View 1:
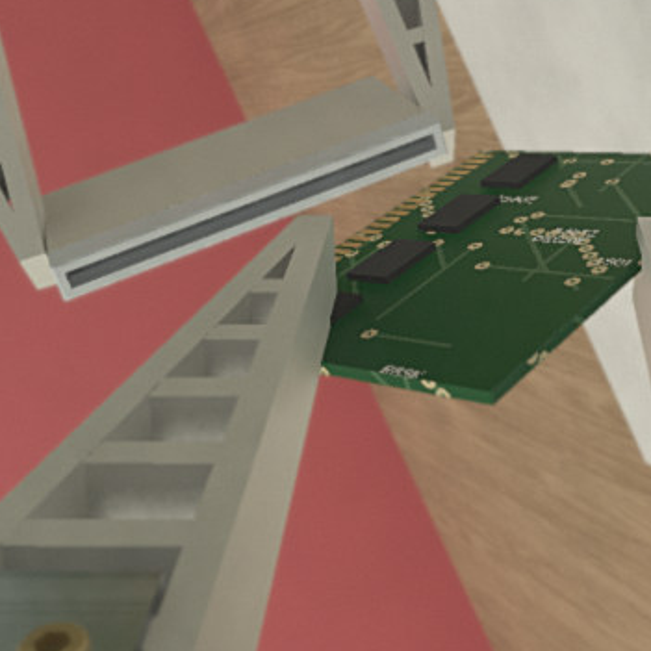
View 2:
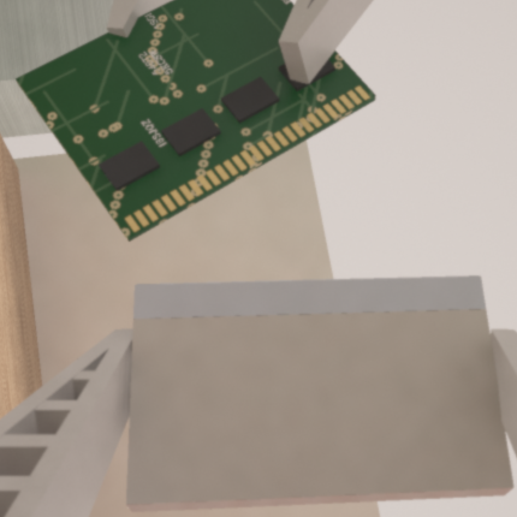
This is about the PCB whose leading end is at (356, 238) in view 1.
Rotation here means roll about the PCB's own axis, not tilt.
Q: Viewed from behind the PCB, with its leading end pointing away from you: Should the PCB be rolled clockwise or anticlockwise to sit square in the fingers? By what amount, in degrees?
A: clockwise, 22°
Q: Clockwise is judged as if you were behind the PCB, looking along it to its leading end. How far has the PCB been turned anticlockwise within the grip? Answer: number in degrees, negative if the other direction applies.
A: 22
